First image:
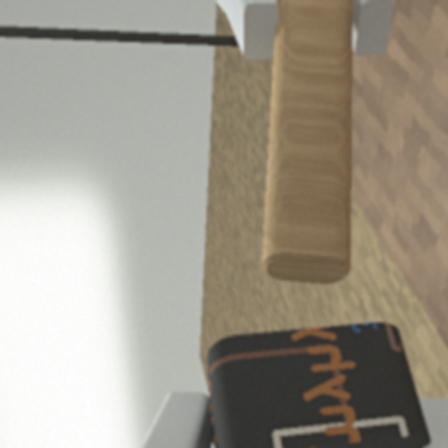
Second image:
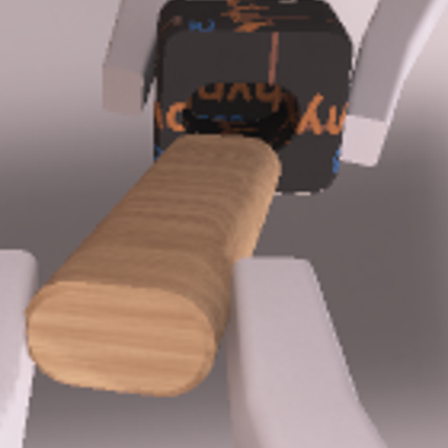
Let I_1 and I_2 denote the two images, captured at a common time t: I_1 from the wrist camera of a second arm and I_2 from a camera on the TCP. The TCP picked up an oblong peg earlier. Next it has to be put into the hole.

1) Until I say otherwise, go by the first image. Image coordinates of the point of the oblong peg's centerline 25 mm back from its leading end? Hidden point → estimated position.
(309, 185)

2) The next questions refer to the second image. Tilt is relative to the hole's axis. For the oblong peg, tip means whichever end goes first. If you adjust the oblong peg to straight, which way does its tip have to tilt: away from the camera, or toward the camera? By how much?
Toward the camera, 11.4 degrees

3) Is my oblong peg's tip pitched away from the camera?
Yes.

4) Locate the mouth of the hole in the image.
(240, 118)

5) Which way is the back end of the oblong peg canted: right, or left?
It's canted left.

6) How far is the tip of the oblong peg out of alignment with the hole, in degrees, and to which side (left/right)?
8.3 degrees, right

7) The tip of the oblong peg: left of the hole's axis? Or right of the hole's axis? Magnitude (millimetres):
5.3 mm left

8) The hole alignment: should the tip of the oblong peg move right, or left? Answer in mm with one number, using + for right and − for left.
5.3

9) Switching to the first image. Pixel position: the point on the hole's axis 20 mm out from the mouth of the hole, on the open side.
(289, 301)

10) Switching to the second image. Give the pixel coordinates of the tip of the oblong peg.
(221, 167)

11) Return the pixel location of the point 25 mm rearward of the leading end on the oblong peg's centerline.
(202, 197)

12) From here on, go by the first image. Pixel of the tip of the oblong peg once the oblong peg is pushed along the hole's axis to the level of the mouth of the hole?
(328, 371)

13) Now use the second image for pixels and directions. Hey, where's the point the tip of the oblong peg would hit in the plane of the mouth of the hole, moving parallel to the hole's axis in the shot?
(214, 118)

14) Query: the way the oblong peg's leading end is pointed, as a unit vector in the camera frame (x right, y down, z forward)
[0.26, -0.32, 0.91]

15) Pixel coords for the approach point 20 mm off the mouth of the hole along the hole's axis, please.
(247, 152)

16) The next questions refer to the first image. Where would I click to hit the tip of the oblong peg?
(306, 272)

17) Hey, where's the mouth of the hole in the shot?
(305, 373)

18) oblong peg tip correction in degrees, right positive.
12.7

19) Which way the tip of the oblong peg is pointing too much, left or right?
It points too much to the left.
